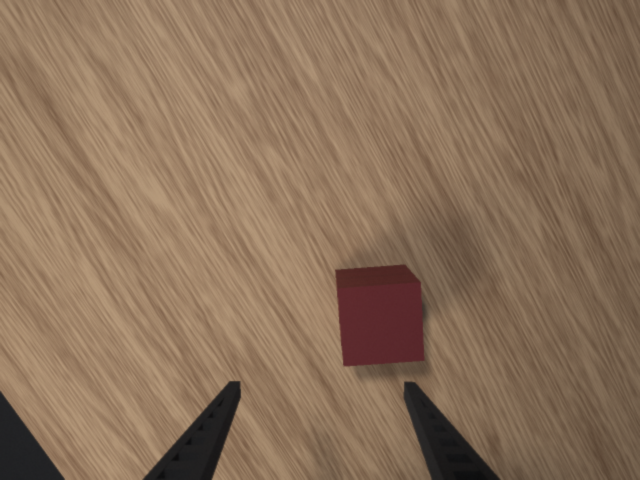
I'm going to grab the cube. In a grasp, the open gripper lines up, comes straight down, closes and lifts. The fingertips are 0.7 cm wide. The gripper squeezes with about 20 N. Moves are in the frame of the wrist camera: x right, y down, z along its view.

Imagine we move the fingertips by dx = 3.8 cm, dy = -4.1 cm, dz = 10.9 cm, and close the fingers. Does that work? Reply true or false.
false

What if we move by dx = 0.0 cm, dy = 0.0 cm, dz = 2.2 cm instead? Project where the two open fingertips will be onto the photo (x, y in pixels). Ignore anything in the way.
(249, 372) and (394, 372)

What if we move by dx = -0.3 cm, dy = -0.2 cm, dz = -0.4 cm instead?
(231, 386) and (398, 387)

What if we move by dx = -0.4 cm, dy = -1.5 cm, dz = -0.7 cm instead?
(225, 355) and (396, 356)

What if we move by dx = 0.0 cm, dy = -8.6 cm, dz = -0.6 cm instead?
(237, 167) and (406, 167)

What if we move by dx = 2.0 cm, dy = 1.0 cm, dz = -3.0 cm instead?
(285, 452) and (484, 453)

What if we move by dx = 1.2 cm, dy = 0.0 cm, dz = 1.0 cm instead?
(273, 381) and (427, 381)

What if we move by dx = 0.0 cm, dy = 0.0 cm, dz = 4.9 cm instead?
(258, 355) and (384, 355)

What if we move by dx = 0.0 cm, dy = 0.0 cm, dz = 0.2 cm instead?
(241, 387) and (403, 388)
